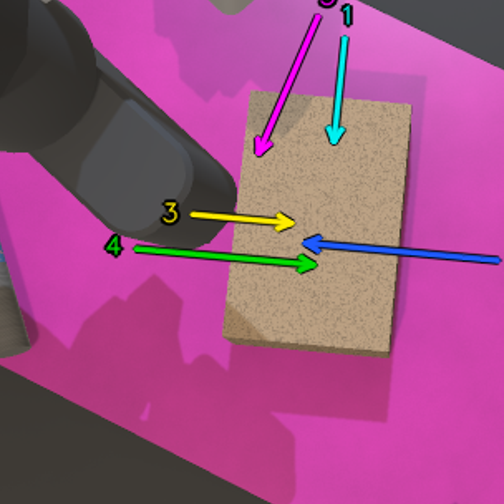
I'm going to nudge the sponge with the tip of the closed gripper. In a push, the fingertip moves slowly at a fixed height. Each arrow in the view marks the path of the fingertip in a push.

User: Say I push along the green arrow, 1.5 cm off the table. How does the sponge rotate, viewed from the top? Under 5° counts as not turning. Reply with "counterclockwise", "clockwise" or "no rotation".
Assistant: counterclockwise

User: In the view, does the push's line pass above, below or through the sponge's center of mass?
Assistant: Below it

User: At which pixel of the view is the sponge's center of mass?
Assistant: [321, 226]

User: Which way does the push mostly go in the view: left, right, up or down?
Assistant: right

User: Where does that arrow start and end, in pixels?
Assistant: From [136, 248] to [313, 264]
